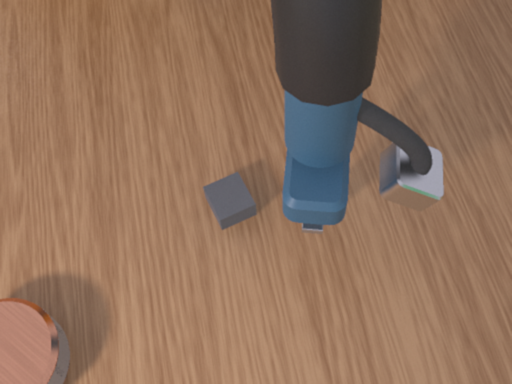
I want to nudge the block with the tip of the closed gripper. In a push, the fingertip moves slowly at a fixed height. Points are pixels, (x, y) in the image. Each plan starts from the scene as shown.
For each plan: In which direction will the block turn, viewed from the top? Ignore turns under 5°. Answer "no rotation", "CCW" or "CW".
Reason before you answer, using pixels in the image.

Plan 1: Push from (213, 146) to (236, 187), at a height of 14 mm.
Center of mass: (230, 200)
Looking along the push, its line passes 9 mm left of the center of mass.
Pushing on the left turns it clockwise.
Answer: CW

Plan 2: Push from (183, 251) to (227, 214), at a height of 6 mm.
Center of mass: (230, 200)
Looking along the push, its line passes 7 mm right of the center of mass.
Pushing on the right turns it counterclockwise.
Answer: CCW
